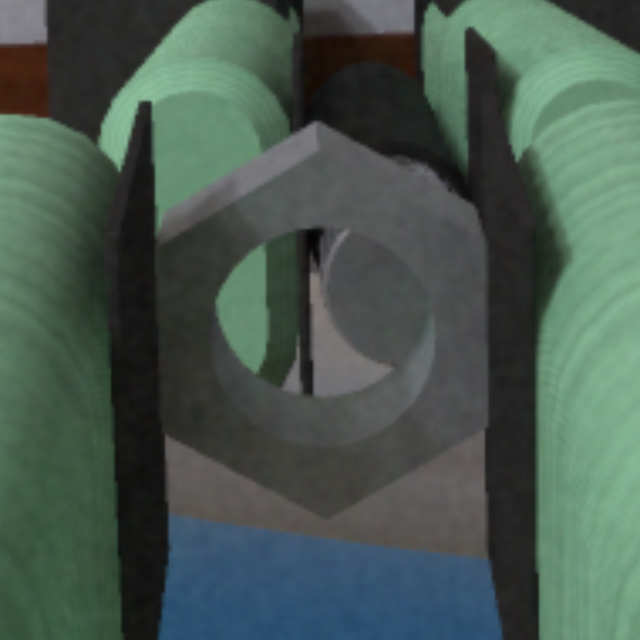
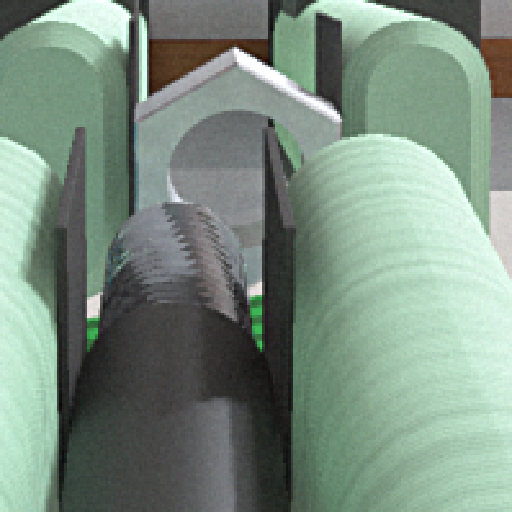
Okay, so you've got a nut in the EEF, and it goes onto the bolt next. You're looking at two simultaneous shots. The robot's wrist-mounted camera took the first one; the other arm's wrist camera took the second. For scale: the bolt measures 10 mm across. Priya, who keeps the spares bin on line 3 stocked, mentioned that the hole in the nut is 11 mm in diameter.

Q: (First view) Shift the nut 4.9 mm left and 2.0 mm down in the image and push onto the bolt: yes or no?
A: No. That move goes the wrong way. Swing the nut's rear end 4° up in the image, pivoting on its leading end. Move the nut 4.9 mm right and 2.0 mm down in the image. Then push it straight on.
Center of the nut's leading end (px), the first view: x=321, y=294
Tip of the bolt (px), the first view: x=405, y=286
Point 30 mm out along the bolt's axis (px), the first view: x=429, y=395
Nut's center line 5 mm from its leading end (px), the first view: x=321, y=319
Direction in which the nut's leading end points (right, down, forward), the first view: [0.03, -0.15, 0.99]
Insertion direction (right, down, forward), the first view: [0.03, -0.07, 1.00]
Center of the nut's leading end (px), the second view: x=237, y=179
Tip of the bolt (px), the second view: x=174, y=265
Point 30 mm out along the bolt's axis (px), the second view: x=174, y=156
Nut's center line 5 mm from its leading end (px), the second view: x=235, y=168
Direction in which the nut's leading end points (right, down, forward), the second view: [0.00, 0.15, -0.99]
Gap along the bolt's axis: 14.7 mm
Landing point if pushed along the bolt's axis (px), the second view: x=244, y=236
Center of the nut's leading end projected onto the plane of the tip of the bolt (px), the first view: x=320, y=251
